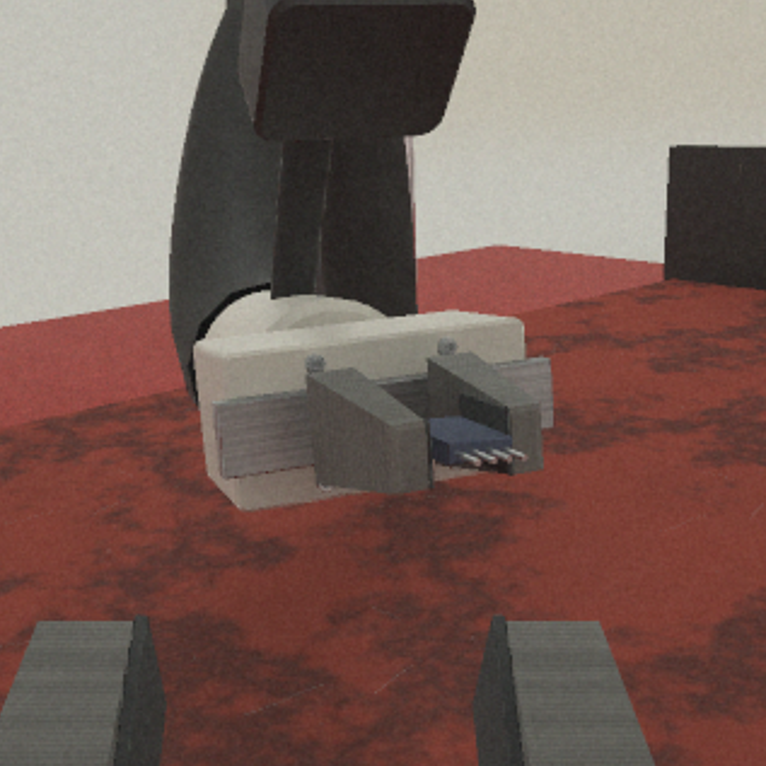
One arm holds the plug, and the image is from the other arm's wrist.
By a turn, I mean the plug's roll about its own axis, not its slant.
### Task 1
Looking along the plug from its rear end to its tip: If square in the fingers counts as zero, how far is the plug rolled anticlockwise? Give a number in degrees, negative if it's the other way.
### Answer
+5

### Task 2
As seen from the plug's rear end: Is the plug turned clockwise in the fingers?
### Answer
No

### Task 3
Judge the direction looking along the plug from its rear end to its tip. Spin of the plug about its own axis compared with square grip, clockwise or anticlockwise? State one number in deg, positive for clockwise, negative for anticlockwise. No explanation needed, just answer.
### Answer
-5

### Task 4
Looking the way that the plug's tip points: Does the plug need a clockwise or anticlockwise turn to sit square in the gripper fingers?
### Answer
Clockwise

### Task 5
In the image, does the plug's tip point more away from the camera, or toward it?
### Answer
Toward
